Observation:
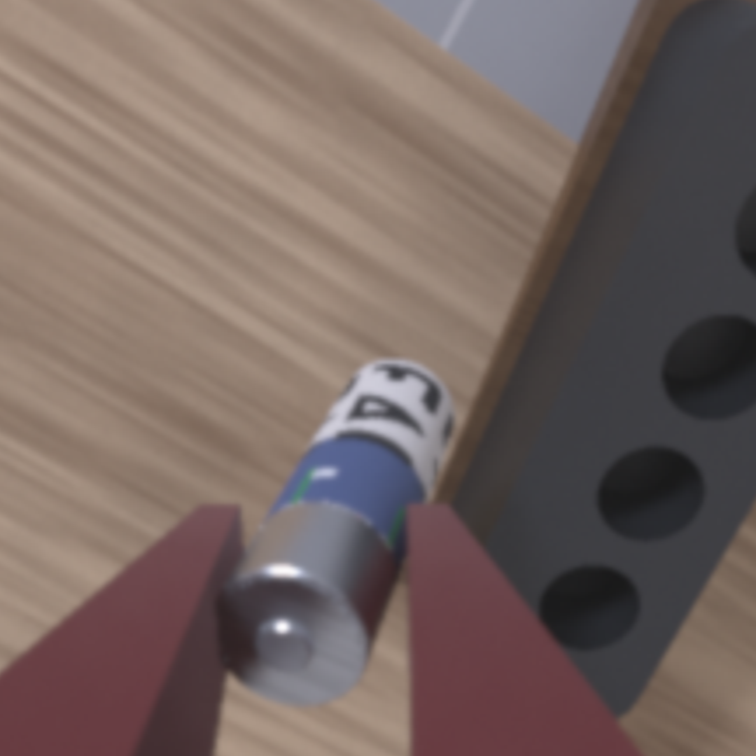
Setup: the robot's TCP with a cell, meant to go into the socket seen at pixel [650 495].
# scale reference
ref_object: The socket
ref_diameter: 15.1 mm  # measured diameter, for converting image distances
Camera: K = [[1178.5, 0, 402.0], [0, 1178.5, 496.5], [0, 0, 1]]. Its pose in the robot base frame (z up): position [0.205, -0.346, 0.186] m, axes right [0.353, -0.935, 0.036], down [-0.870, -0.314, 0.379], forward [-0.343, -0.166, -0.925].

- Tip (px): (397, 413)
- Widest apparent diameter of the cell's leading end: 116 px
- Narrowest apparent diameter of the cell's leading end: 104 px
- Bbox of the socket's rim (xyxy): [596, 446, 704, 541]
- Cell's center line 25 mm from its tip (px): (352, 507)
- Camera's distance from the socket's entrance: 16.8 cm

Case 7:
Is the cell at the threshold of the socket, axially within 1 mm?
No
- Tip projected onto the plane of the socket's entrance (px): (398, 374)
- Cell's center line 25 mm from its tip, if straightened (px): (397, 510)

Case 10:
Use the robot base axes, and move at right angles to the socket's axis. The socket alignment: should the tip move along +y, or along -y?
-y

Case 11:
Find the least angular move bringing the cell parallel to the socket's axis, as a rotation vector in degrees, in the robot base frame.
[10, 4, 1]

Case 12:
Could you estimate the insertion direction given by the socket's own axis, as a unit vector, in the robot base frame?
[0.10, 0.00, -0.99]

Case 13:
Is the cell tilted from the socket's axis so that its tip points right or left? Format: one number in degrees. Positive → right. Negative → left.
+10

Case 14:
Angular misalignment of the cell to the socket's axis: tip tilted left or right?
Right

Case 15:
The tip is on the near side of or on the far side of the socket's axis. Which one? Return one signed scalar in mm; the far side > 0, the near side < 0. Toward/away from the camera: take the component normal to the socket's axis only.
-26.2

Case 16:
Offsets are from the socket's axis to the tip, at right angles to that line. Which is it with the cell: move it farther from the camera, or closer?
Move it farther from the camera, 26.2 mm.

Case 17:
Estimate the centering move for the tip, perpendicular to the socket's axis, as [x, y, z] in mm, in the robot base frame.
[-4.4, -39.4, -0.4]

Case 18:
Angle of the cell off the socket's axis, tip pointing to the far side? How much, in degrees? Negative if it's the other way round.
+3
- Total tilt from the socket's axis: 11°
